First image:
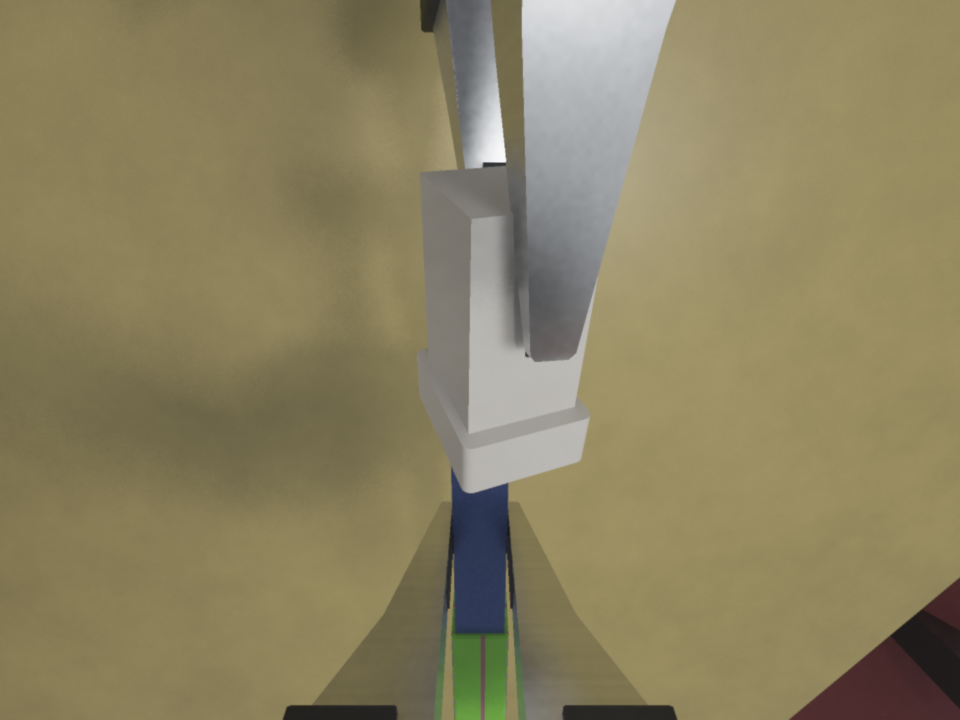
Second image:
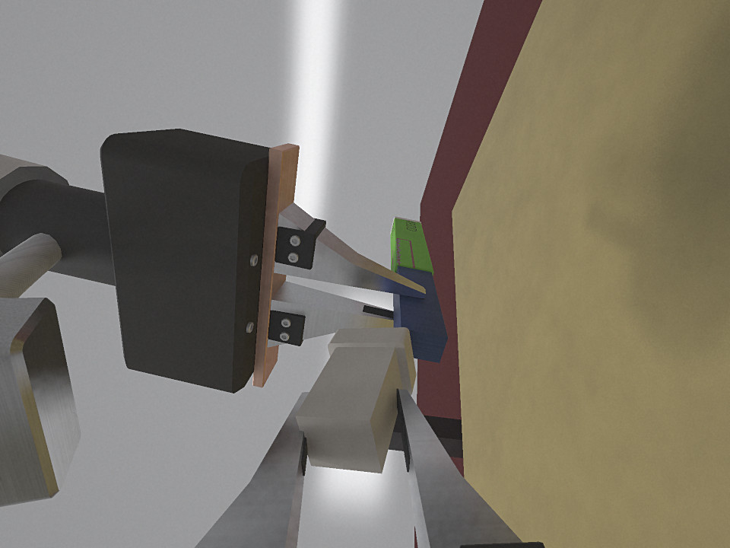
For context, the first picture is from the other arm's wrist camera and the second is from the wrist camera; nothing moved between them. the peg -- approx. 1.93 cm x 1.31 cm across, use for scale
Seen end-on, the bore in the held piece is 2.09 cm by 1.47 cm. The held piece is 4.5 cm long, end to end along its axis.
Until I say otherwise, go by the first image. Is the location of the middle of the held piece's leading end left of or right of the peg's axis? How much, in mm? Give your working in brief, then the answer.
Leading end at (494, 423), peg at (479, 408)
Gap along the axis ≈ 6.2 mm
Pushed straight on, it lands at (494, 450)
Its miss has a component of 14.3 px right
Scale that way ≈ 4.59 px/mm
Offset = 14.3 / 4.59 = 3.1 mm
Answer: Right, 3.1 mm

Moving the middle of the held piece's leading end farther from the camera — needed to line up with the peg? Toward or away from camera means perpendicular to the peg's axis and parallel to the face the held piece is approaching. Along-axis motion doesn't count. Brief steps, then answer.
The first image: leading end at (494, 423), peg at (479, 408)
The second image: leading end at (376, 352), peg at (420, 346)
Let g be the gap along the axis, d the offset away from the first image's camera, and s the offset to the right in the first image
s ≈ 3.1 mm
In the first image it looks -3.0 mm out along the axis: 0.88 g + 0.48 d - 0.01 s = -3.0
In the second image it looks -17.6 mm across the axis (right is positive): 0.93 d - 0.36 s = -17.6
Solving: g = 6.3 mm, d = -17.7 mm
Answer: Yes

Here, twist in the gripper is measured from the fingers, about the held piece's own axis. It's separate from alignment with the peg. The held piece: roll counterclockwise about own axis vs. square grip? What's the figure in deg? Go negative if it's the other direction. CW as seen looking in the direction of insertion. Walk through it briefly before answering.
Across its leading end, its midline runs from (438, 438) to (546, 410)
Square in the fingers, that would run from (435, 430) to (550, 417)
So it's rolled about 11° counterclockwise
Answer: +11

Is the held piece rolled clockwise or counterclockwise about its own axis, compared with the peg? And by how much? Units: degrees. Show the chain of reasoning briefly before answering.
Across its leading end, its midline runs from (438, 438) to (546, 410)
Matched to the peg, that would run from (435, 422) to (553, 424)
So it's rolled about 22° counterclockwise
Answer: Counterclockwise, 22°

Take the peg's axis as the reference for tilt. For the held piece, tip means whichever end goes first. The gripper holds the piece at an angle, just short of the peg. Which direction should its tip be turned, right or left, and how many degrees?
Right, 2 degrees

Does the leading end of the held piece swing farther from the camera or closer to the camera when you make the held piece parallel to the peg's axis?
Closer

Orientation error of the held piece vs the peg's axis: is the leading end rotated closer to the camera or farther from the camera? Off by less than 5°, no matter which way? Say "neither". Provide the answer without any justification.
Farther

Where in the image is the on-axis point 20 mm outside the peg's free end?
(479, 327)

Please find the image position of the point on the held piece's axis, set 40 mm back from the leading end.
(505, 223)

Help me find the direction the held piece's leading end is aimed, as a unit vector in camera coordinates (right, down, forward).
[-0.02, 0.82, 0.57]

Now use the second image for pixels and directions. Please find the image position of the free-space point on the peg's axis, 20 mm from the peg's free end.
(424, 379)

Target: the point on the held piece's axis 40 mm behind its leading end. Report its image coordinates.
(344, 430)

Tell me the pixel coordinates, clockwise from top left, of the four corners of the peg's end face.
(401, 328), (448, 337), (439, 363), (394, 354)

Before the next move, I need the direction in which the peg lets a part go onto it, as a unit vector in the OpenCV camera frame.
[0.06, -0.42, 0.91]

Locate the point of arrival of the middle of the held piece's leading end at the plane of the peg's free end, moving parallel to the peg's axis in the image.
(376, 343)

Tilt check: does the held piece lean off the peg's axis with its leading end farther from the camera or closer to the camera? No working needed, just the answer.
Farther

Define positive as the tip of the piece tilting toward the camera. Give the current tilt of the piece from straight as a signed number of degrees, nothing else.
-2
